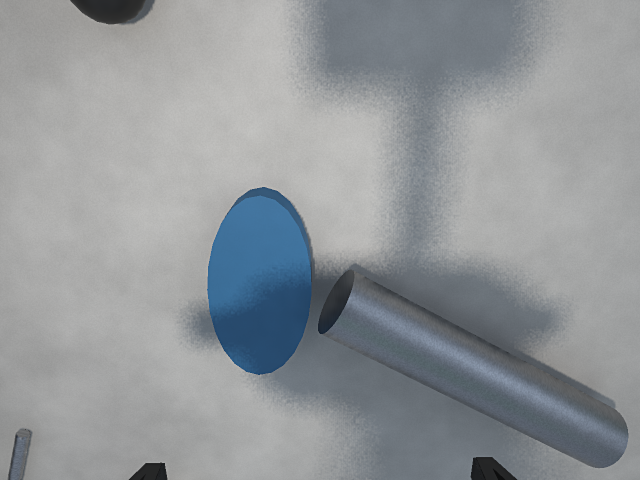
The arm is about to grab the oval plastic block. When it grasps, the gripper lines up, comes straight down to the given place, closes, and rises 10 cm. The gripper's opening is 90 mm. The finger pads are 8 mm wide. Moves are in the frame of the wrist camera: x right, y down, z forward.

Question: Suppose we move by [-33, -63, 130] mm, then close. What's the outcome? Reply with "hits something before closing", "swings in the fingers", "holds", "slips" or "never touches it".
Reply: holds

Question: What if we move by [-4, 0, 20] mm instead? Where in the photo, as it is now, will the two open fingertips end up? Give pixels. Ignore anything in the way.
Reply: [174, 441] and [439, 437]

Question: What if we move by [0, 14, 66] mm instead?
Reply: [217, 426] and [421, 422]

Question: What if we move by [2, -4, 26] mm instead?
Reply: [198, 424] and [453, 419]

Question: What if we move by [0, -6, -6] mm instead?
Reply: [159, 463] and [478, 458]
